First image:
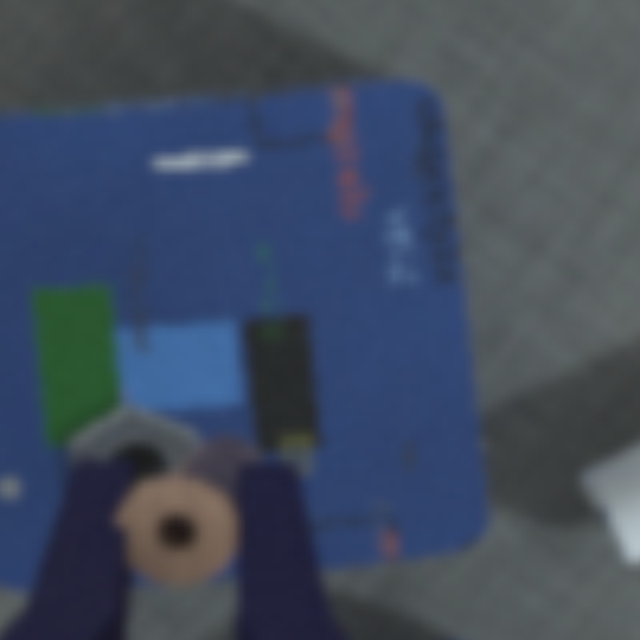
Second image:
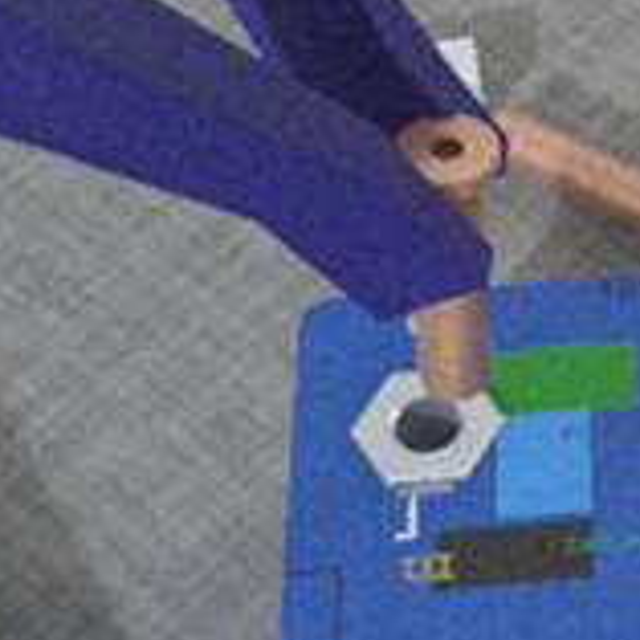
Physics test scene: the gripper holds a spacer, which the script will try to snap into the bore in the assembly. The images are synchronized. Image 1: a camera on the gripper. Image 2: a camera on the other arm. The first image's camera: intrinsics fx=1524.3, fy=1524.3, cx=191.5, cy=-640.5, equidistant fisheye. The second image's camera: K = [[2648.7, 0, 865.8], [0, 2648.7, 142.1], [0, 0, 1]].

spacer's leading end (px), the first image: [226, 468]
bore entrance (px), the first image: [136, 473]
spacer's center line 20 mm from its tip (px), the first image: [196, 506]
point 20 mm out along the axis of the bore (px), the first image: [124, 523]
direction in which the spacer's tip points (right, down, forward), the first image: [0.15, 0.51, 0.85]
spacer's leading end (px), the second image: [455, 376]
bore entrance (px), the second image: [427, 421]
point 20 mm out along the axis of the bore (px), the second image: [400, 308]
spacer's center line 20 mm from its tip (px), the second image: [449, 230]
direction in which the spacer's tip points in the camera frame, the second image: [-0.08, 0.75, 0.66]
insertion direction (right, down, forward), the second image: [0.01, 0.66, 0.75]
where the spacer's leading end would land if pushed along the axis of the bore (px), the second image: [481, 498]
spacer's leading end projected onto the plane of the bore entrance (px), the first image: [227, 418]

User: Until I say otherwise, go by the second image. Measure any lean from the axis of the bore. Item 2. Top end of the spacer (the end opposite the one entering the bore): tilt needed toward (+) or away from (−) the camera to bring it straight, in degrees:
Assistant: 5°

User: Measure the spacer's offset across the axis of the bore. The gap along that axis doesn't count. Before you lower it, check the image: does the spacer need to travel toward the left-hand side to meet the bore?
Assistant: Yes

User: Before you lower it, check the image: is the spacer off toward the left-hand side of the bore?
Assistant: No

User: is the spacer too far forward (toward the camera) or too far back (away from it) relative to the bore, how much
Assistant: too far forward, 11.6 mm

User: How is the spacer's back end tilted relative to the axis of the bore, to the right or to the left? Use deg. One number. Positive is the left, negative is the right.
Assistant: -7

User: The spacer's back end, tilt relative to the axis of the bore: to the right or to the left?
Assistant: right
